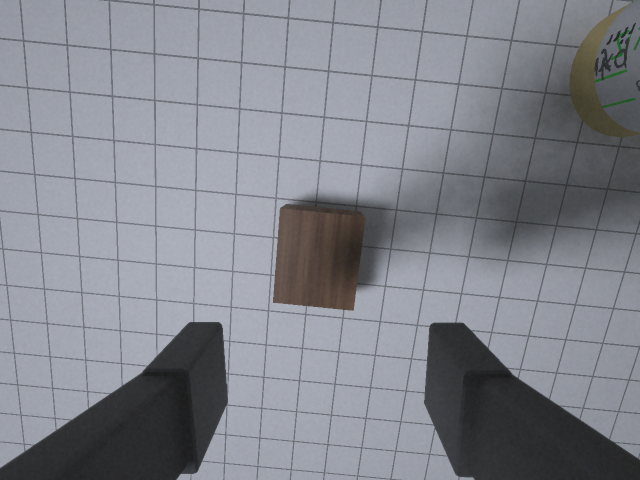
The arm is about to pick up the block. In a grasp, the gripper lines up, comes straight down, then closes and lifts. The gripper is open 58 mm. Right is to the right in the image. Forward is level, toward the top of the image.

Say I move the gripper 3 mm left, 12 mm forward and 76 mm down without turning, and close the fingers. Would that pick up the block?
Yes.

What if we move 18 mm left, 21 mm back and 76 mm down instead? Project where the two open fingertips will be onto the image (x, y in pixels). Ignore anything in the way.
(238, 317) and (344, 317)

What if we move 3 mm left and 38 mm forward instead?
(206, 234) and (425, 234)

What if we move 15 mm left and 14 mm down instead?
(193, 339) and (366, 339)

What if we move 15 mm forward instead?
(223, 316) and (429, 316)

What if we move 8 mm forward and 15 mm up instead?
(204, 372) and (448, 373)

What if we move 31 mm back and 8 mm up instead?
(223, 476) and (427, 479)

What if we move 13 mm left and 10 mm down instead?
(196, 345) and (375, 345)
